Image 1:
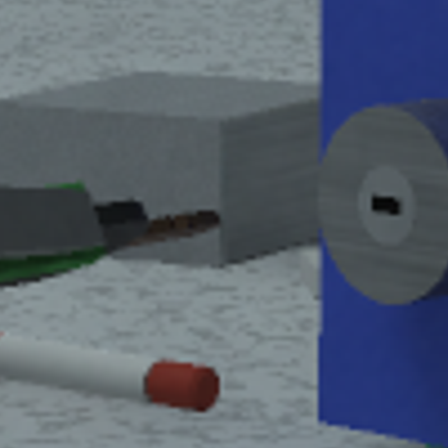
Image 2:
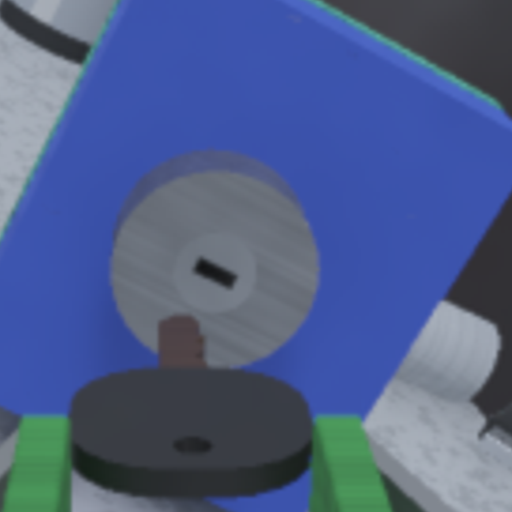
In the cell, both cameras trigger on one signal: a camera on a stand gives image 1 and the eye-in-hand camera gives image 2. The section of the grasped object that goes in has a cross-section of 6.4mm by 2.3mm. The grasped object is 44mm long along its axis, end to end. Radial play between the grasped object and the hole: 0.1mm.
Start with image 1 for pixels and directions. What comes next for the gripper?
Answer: Twist the grasped object 27° clockwise, as seen from its tail end. Move the grasped object 2.1 mm down in the image and 6.2 mm towards the camera. Then guide it straight in.
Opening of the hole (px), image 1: [387, 205]
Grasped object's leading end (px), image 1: [215, 219]
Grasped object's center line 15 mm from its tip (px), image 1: [140, 232]
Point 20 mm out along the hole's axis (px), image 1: [293, 221]
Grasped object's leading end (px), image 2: [183, 322]
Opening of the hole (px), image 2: [215, 273]
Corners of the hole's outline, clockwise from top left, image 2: [199, 256], [238, 276], [230, 290], [191, 271]
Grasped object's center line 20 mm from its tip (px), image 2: [187, 384]
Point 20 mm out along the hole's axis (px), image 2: [221, 321]
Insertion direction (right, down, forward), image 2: [-0.05, -0.40, 0.91]
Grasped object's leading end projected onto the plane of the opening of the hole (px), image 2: [178, 249]
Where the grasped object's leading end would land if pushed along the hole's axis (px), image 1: [357, 196]
